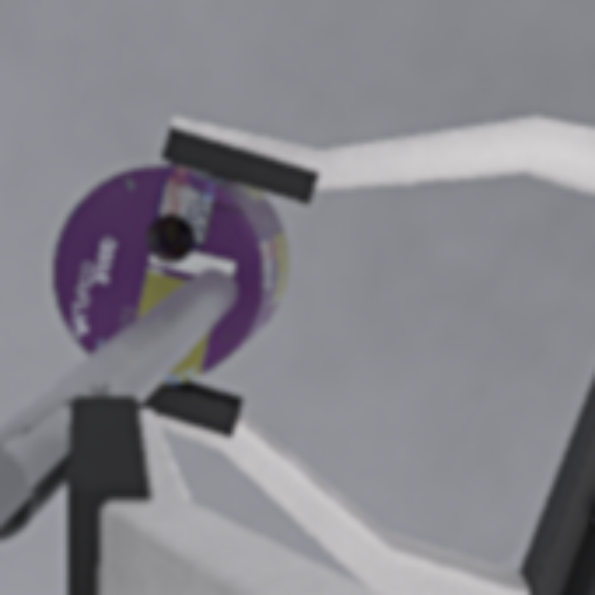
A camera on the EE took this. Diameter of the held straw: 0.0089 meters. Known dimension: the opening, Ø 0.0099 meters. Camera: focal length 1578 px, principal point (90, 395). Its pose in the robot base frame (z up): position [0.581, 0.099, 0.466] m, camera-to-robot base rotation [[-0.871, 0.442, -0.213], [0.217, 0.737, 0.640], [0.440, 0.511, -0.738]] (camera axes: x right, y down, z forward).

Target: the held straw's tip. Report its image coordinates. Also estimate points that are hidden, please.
(213, 291)
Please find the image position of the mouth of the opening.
(170, 239)
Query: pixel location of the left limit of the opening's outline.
(146, 238)
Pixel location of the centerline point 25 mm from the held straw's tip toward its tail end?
(195, 307)
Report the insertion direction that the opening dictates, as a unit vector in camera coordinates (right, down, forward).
[0.25, -0.17, 0.95]
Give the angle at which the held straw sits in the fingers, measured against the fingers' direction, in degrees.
12
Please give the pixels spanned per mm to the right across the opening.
5.0
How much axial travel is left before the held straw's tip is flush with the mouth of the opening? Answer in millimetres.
Unclear when looking along the axis: probably 0 to 13 mm. A look from the side would help.
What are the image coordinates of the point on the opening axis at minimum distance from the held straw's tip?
(164, 241)
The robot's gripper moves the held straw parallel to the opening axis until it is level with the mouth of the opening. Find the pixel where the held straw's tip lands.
(218, 288)
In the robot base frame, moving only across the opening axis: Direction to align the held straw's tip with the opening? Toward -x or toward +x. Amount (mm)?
4 mm +x
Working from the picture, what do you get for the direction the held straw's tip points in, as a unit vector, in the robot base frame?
[-0.45, 0.53, -0.71]
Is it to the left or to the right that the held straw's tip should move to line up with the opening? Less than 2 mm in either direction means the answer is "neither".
left
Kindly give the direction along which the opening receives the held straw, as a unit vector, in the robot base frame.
[-0.50, 0.54, -0.68]
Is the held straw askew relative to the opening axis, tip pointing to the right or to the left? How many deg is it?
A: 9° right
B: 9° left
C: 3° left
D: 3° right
C
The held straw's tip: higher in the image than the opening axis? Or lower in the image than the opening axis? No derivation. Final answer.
lower
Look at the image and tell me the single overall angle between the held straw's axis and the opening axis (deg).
3
